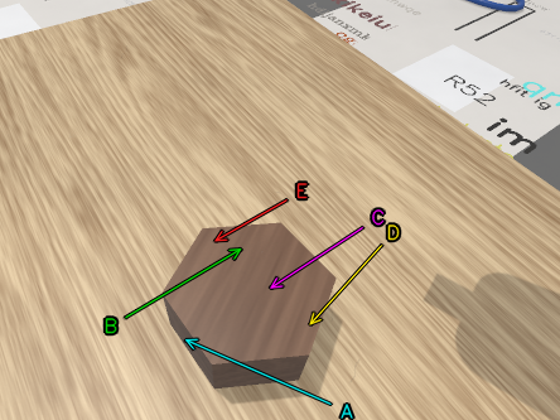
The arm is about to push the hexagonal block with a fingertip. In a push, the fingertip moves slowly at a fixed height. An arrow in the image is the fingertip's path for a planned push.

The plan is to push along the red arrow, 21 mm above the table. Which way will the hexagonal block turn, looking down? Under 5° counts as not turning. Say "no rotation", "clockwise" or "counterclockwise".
counterclockwise
